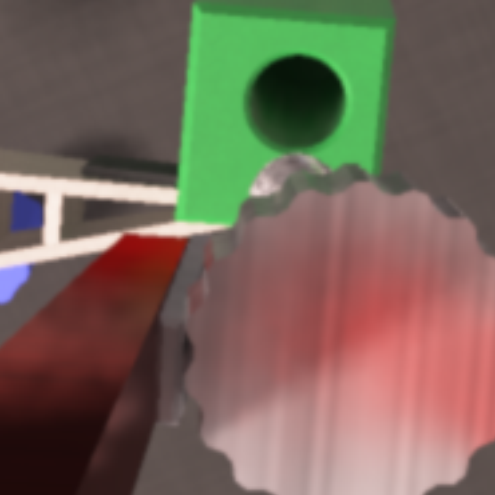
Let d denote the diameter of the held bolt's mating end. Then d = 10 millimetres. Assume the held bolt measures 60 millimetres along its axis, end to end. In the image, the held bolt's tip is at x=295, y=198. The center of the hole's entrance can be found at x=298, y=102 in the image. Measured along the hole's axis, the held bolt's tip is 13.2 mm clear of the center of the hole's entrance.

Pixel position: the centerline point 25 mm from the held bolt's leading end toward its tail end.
x=315, y=247

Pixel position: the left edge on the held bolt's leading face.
x=249, y=200

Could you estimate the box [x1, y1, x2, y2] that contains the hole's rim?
[249, 55, 346, 150]

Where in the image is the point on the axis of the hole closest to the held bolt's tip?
x=296, y=130

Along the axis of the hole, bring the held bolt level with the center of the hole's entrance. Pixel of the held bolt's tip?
x=296, y=166

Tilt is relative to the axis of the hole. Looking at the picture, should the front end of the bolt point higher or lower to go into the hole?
higher

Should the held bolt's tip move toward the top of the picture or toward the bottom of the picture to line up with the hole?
up

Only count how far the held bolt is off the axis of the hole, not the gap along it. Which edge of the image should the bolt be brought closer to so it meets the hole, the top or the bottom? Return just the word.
top

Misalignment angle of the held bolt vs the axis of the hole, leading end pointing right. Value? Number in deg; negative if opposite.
-5

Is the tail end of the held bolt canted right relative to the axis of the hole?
yes

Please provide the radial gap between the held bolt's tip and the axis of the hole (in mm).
7.4
